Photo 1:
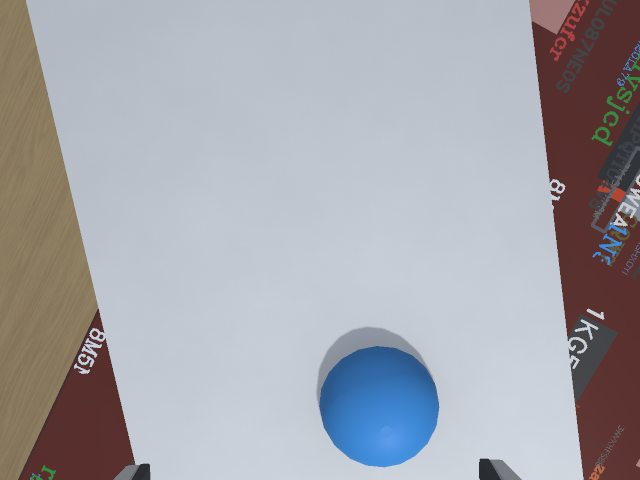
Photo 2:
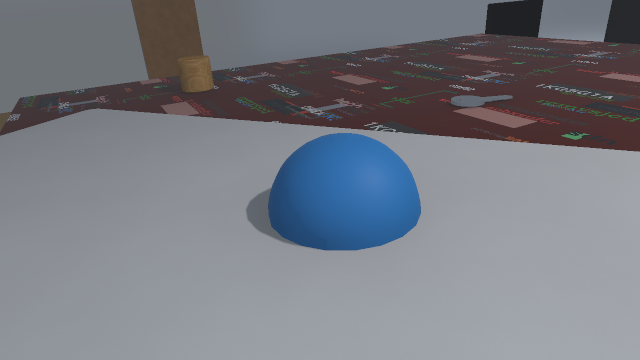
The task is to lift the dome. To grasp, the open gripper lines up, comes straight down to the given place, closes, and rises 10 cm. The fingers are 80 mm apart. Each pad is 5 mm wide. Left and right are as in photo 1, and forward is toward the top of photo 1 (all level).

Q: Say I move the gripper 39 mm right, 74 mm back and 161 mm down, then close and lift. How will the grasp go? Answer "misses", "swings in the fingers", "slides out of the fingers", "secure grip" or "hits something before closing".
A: slides out of the fingers

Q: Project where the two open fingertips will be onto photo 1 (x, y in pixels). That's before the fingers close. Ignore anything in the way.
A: [311, 435] and [456, 433]
